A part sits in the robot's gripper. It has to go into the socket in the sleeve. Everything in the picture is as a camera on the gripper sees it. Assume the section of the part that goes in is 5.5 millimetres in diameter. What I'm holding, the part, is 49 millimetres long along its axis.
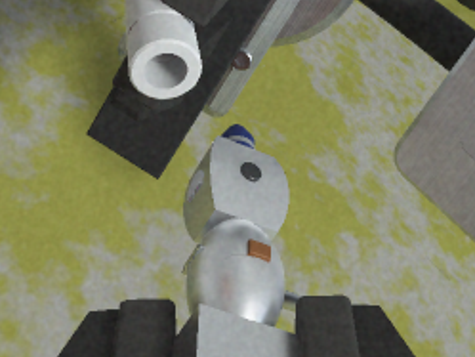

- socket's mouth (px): (165, 71)
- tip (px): (236, 131)
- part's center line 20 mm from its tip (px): (235, 232)
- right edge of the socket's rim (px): (187, 66)
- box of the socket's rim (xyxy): [143, 53, 187, 89]
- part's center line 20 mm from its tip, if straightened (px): (261, 232)
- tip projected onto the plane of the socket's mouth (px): (234, 123)

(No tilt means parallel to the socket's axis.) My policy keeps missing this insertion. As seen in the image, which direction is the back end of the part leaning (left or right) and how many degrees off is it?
Left, 9.2 degrees

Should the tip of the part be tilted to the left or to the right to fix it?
The tip should be tilted to the left.

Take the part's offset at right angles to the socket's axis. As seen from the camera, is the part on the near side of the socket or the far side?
far

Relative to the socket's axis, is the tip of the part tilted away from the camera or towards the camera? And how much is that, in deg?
2.5° away
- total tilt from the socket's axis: 9.6°
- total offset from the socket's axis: 0.0149 m
